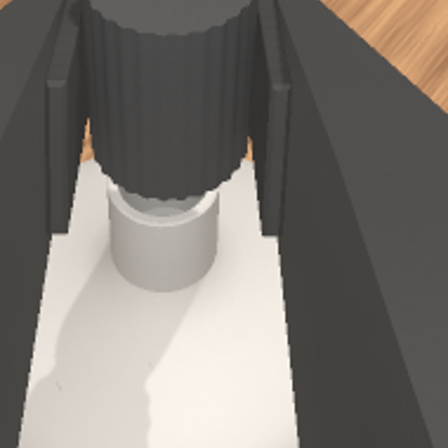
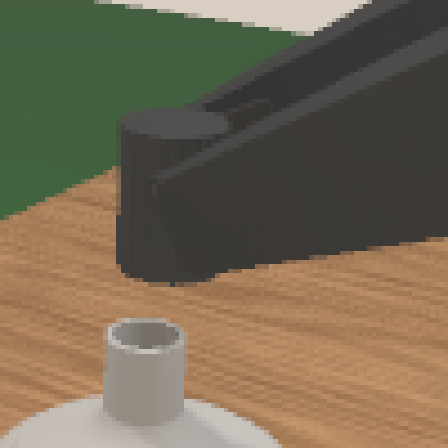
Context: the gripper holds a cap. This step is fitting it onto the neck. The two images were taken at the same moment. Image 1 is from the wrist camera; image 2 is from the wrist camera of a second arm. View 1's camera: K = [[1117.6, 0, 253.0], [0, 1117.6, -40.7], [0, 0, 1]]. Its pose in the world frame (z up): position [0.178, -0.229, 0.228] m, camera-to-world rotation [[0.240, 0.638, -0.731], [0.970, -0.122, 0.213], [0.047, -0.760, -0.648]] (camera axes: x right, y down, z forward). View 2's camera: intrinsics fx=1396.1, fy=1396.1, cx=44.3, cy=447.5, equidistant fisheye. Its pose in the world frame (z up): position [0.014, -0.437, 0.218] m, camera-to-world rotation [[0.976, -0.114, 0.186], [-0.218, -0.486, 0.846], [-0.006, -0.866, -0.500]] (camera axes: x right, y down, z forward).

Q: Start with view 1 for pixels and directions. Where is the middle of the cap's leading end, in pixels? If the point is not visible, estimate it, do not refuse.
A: [170, 137]

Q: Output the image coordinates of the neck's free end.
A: [163, 178]

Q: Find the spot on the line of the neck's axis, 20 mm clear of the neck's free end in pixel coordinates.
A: [162, 76]

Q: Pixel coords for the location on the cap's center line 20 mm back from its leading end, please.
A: [170, 21]

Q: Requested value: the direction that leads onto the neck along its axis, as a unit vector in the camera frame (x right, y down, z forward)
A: [-0.05, 0.76, 0.65]

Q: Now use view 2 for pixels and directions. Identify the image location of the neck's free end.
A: [145, 334]

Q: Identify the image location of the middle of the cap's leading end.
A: [170, 264]

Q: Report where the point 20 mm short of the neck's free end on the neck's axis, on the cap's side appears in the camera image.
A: [148, 234]

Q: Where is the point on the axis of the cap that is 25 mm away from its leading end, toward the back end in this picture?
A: [174, 134]

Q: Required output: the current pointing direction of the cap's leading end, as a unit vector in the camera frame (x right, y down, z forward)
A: [0.01, 0.87, 0.50]

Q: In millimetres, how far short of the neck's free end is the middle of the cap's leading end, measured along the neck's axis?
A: 13.6 mm

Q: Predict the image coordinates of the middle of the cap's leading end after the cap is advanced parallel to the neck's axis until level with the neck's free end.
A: [168, 331]

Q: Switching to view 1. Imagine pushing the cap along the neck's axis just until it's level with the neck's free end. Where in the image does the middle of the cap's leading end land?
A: [170, 204]

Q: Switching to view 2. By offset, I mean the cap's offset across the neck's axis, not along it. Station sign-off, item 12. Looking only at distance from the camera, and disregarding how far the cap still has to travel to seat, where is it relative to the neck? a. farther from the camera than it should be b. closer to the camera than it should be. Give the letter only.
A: a

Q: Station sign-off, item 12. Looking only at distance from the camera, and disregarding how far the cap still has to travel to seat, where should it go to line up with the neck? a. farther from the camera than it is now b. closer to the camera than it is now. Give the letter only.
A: b

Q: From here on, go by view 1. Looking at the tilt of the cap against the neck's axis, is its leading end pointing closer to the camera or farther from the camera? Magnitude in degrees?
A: 0 degrees

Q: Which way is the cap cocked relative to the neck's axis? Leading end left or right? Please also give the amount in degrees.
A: 0 degrees

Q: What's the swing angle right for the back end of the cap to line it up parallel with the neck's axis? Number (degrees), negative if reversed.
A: 0
